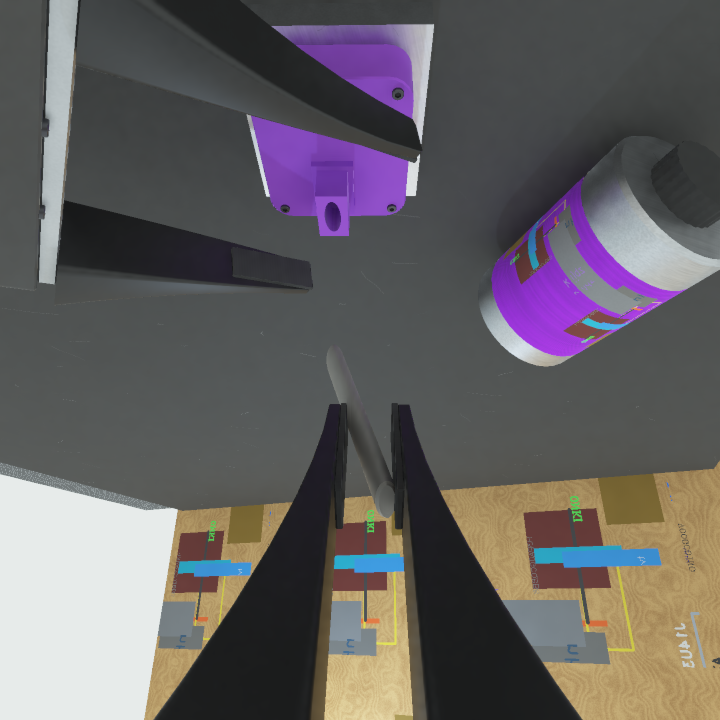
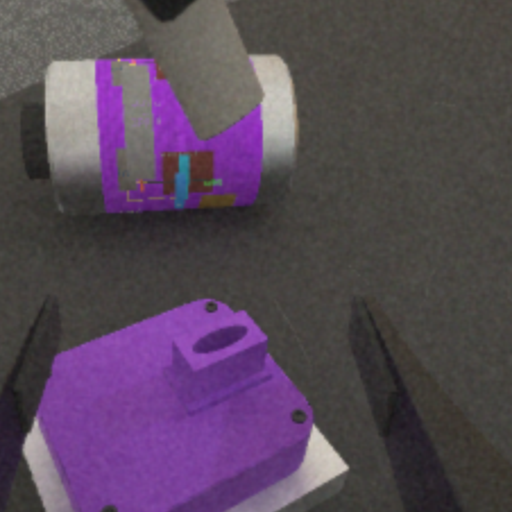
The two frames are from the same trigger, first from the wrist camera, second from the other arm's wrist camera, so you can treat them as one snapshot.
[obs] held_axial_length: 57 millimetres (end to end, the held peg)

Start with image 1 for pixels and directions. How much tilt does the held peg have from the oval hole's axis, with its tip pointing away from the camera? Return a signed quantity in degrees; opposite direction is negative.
+24
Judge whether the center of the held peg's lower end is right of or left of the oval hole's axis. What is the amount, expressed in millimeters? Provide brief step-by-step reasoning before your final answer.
Tip at [335, 361], oval hole at [332, 217]
Gap along the axis ≈ 61.7 mm
Pushed straight in, it lands at [340, 219]
Its miss has a component of 7.3 px right
Scale that way ≈ 2.59 px/mm
Offset = 7.3 / 2.59 = 2.8 mm
So: 2.8 mm right
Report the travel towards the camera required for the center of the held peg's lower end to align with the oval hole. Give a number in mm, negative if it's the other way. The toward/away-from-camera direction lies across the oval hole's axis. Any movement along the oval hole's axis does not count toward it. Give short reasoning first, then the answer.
Image 1: tip at [335, 361], oval hole at [332, 217]
Image 2: tip at [233, 119], oval hole at [220, 339]
Let g be the gap along the axis, d the offset away from image 1's camera, and s the offset to the right in image 1
s ≈ 2.8 mm
In image 1 it looks 46.8 mm out along the axis: 0.75 g + 0.66 d - 0.01 s = 46.8
In image 2 it looks -0.7 mm across the axis (right is positive): 0.87 d - 0.5 s = -0.7
Solving: g = 61.7 mm, d = 0.8 mm
So: +0.8
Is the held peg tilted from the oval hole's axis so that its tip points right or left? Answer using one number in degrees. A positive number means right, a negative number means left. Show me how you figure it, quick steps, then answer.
Tip at [335, 361]
50 mm back along its center line: [379, 480]
If it were straight, that would be at [329, 514]
The difference has a component of 45.1 px right
At about 3.57 px/mm, that's 45.1 / 3.57 = 12.6 mm
Its tail end leans asin(12.6 / 50) = 15° that way, so its tip points left
So: -15
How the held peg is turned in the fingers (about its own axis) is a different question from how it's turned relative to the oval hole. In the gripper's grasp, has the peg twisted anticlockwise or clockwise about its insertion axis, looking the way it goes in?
Anticlockwise
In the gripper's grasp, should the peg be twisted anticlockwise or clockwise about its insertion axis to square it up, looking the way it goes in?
Clockwise
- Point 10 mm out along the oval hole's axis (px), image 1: [331, 237]
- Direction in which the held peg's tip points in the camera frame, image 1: [-0.27, -0.63, 0.73]
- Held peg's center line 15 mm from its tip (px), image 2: [199, 51]
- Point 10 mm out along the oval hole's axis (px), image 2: [222, 312]
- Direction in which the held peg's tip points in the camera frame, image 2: [0.44, 0.73, 0.53]
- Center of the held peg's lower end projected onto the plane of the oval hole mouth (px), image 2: [218, 330]
